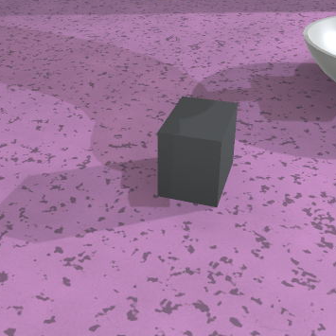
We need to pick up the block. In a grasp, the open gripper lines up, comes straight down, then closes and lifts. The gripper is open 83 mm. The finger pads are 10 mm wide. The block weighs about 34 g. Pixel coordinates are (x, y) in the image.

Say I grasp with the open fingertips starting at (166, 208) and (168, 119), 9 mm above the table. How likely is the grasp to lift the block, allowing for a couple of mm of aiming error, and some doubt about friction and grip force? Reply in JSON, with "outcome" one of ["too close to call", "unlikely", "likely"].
{"outcome": "too close to call"}
